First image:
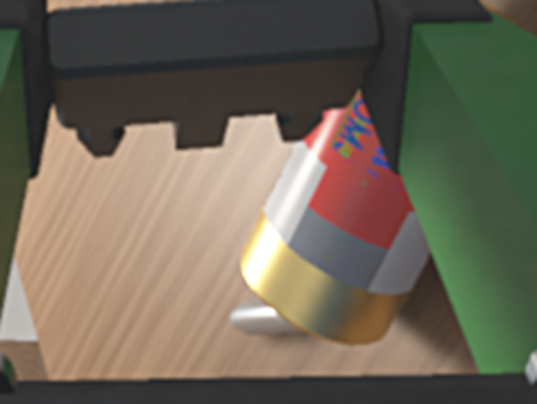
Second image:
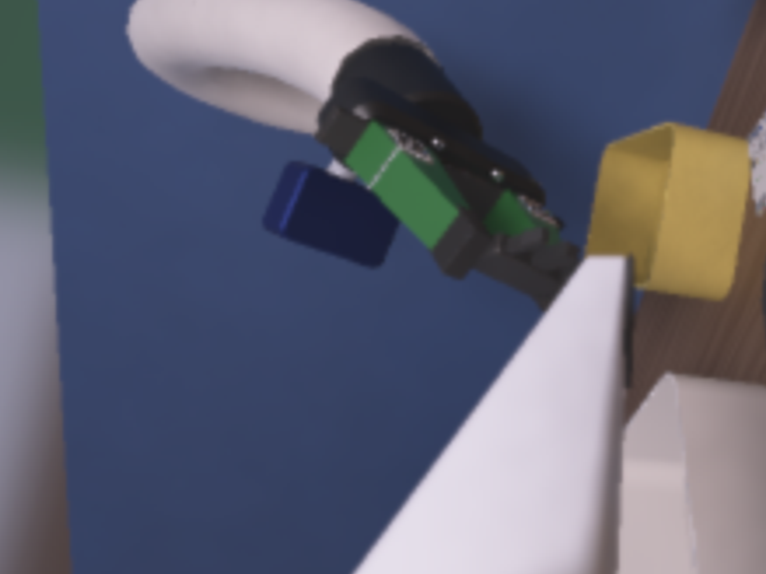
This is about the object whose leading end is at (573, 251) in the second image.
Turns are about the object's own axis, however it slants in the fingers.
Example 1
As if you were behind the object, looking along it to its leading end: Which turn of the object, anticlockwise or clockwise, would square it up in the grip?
Clockwise

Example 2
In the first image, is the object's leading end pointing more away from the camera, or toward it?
Away

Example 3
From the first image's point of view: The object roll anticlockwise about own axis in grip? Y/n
Yes
